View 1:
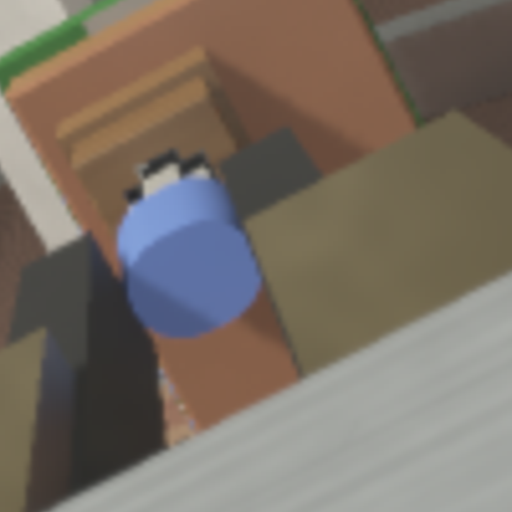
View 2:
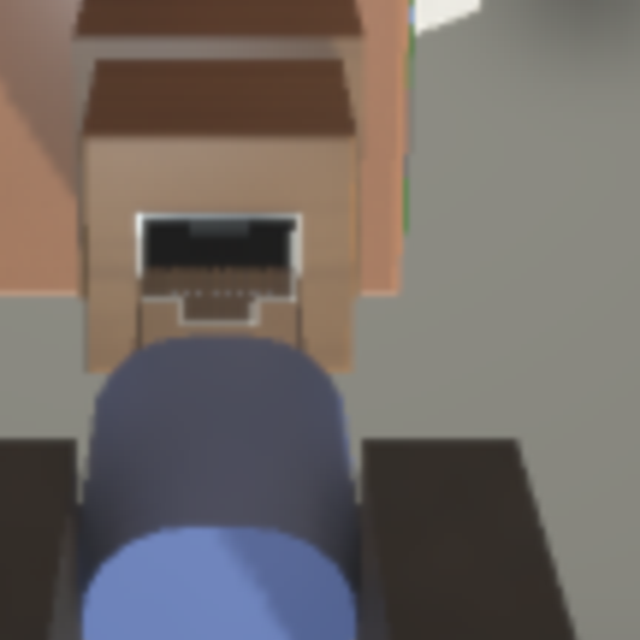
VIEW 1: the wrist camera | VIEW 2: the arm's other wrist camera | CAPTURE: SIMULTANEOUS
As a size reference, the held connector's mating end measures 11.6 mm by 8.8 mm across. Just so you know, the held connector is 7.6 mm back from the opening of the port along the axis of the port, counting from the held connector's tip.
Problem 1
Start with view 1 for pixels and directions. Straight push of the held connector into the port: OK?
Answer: Yes. It's lined up and straight, so guide it straight in.
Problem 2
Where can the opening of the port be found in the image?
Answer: [175, 194]
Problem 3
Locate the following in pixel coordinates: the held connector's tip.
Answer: [178, 207]
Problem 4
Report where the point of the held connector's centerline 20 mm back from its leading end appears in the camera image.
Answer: [186, 246]
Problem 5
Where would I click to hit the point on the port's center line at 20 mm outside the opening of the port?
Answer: [183, 230]
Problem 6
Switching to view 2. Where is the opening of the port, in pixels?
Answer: [218, 257]
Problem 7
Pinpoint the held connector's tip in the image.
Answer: [219, 307]
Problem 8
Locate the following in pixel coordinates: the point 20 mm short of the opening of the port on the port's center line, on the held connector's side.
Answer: [218, 400]
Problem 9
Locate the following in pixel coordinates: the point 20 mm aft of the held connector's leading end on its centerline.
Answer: [219, 468]
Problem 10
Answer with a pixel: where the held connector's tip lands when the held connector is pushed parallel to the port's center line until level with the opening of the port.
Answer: [219, 258]
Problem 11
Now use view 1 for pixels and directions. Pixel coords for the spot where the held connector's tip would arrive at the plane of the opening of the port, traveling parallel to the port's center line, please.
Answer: [175, 194]
